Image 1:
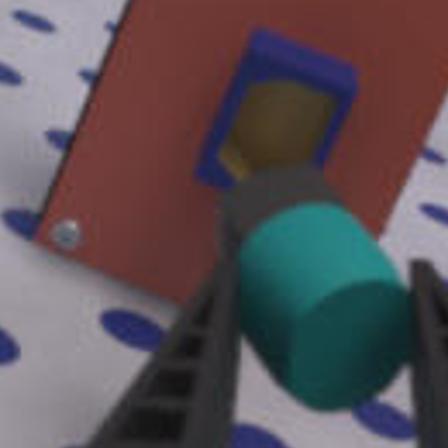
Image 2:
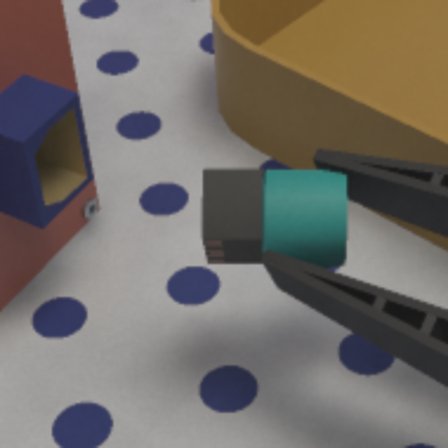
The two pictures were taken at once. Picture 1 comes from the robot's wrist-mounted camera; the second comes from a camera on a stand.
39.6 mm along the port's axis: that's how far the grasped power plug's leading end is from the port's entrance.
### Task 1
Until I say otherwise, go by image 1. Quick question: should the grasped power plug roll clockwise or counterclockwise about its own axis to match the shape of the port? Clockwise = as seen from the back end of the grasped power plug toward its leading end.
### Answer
Clockwise

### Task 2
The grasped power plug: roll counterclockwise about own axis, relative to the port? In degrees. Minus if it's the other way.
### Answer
23

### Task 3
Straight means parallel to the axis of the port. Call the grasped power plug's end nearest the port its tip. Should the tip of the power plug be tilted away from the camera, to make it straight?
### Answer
Yes

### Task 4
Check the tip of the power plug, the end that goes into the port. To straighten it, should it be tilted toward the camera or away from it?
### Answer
Away from it

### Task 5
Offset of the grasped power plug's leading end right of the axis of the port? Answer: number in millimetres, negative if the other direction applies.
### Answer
0
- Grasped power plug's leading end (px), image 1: (261, 229)
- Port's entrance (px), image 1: (274, 137)
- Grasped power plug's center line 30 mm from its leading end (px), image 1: (351, 346)
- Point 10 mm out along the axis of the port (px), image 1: (272, 156)
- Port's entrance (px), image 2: (60, 161)
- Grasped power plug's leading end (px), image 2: (205, 220)
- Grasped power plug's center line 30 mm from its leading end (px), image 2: (343, 220)
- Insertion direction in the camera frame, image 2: [-0.87, -0.31, 0.38]
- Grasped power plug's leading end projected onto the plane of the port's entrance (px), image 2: (61, 165)
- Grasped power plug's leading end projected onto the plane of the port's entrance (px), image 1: (272, 142)

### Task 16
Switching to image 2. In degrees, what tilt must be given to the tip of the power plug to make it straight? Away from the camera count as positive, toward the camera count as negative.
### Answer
+20°
